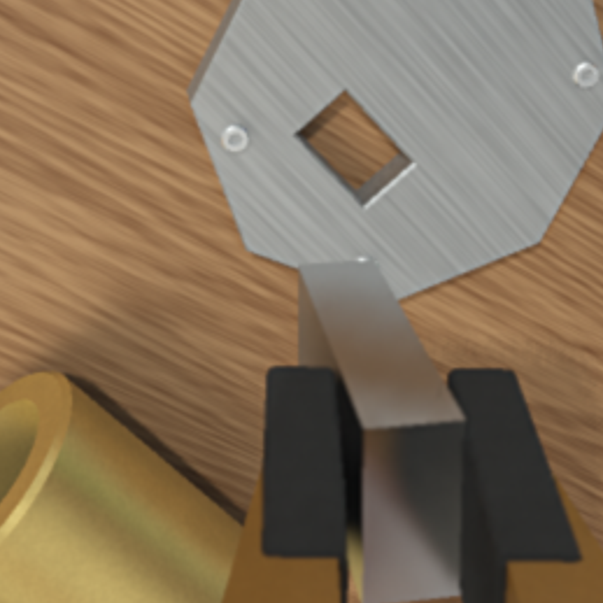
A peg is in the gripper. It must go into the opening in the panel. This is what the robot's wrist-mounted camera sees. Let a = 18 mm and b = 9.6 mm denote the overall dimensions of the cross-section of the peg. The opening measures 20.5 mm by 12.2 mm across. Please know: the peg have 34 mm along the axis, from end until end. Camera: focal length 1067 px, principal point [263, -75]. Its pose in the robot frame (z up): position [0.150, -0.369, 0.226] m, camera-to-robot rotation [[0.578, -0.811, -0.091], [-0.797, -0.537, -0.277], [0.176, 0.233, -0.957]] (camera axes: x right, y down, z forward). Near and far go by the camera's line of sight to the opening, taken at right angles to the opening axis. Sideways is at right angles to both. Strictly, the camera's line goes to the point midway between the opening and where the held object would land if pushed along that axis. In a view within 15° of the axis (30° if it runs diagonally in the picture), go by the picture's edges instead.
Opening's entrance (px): [355, 150]
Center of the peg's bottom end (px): [335, 330]
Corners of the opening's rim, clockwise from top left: [295, 135], [345, 91], [413, 164], [365, 207]
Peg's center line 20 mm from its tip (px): [375, 424]
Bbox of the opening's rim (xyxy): [295, 91, 413, 207]
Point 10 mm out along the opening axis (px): [370, 174]
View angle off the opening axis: 30°
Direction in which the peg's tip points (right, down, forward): [-0.15, -0.13, 0.98]
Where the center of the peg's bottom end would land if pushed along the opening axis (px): [253, 128]

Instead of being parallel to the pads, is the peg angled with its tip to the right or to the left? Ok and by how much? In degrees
10° left

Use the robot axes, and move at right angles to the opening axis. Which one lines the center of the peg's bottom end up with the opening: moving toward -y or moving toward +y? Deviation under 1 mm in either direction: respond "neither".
-y

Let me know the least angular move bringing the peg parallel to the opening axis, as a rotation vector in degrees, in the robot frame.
[5, -4, 0]

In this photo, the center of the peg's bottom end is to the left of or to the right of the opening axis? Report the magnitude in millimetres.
15 mm left

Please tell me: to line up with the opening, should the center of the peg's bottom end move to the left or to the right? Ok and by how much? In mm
15 mm right

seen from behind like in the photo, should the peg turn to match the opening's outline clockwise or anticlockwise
anticlockwise

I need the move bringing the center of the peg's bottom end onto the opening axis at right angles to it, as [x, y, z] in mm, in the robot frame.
[6.4, -18.8, 0.0]

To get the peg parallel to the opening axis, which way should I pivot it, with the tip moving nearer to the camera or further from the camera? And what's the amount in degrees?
6° nearer

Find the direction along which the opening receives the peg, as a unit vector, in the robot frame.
[0.00, 0.00, -1.00]

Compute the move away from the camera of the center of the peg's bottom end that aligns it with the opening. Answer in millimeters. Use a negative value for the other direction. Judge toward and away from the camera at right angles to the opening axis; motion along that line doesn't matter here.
13

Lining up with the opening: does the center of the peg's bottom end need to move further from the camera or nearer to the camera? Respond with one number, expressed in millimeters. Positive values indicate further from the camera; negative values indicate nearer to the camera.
13
